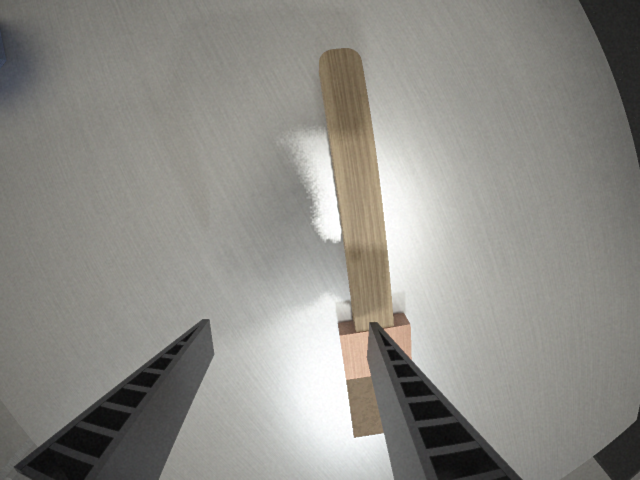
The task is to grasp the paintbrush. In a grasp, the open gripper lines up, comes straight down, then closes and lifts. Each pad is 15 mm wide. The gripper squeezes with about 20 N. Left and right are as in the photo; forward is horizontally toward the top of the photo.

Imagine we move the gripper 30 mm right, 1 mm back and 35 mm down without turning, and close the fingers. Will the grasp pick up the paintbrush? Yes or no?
Yes

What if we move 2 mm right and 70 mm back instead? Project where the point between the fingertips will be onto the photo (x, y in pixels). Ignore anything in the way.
[299, 462]

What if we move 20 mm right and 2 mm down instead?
[344, 337]
